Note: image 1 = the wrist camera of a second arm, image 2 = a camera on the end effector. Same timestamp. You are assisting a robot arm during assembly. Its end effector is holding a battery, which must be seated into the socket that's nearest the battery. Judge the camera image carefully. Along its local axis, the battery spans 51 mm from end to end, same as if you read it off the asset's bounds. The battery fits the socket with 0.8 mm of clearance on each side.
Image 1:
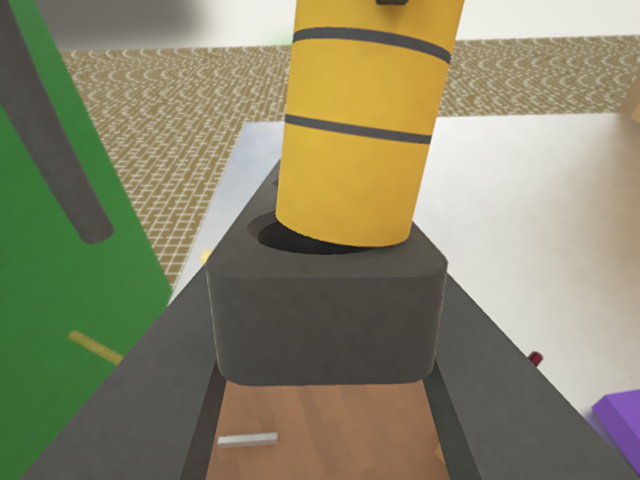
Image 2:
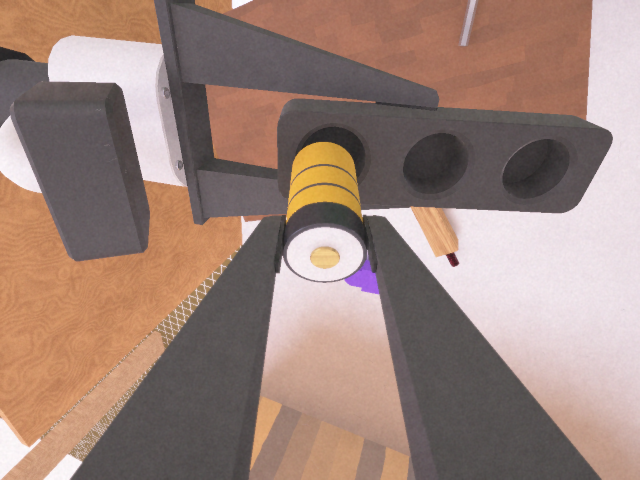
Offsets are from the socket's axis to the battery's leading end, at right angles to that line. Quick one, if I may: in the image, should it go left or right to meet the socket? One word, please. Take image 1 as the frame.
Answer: left
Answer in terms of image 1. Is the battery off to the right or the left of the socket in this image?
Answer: The right
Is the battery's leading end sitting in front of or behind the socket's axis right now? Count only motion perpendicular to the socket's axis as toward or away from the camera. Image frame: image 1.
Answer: In front
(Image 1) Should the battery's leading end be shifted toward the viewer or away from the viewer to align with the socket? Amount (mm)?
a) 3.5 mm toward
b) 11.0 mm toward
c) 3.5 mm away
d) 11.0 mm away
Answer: c
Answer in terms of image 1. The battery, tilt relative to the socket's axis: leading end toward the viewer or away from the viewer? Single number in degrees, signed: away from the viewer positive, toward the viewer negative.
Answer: 0
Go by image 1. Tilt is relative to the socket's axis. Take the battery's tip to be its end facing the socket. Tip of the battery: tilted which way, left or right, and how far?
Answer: 8° to the left
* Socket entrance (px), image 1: (324, 224)
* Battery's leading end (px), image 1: (341, 222)
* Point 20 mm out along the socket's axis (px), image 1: (324, 123)
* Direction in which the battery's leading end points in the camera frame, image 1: [-0.14, 0.93, 0.33]
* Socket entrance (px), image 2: (332, 161)
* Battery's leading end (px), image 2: (323, 170)
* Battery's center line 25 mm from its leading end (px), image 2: (324, 206)
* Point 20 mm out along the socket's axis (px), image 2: (335, 182)
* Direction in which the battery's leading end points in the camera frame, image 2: [-0.01, -0.67, 0.74]
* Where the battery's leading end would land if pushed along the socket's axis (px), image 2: (323, 168)
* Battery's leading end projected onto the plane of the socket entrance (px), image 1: (341, 230)
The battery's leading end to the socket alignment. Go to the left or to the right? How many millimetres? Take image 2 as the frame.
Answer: 4.2 mm right
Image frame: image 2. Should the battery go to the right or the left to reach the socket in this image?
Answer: The right
